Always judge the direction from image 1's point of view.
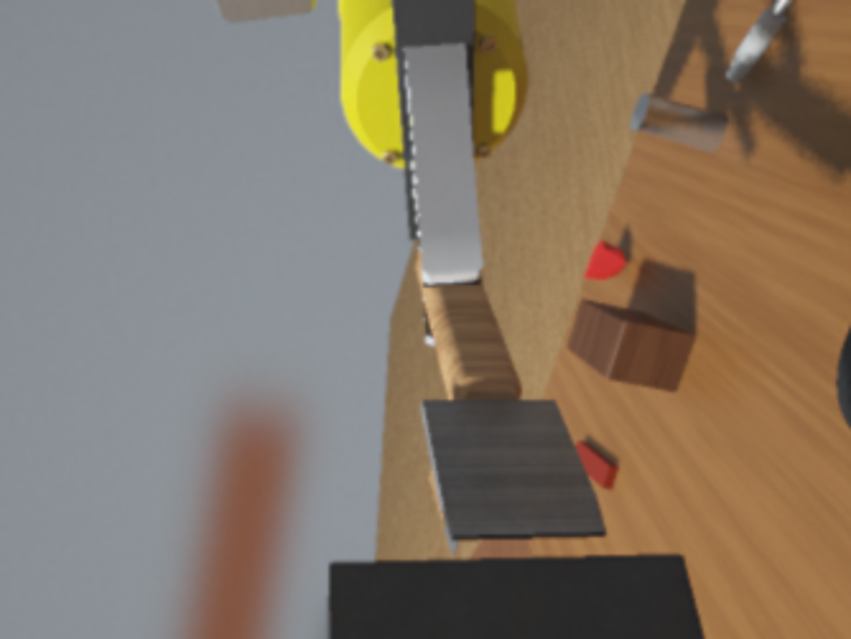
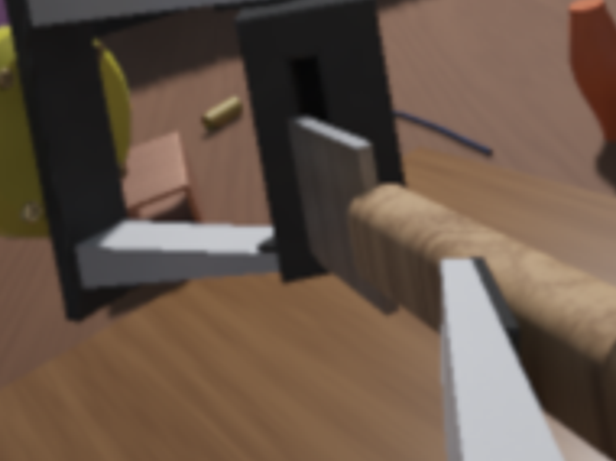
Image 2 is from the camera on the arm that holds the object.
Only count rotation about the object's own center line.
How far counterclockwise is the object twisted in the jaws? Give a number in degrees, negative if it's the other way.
-10.1
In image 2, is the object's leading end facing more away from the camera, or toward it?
Away
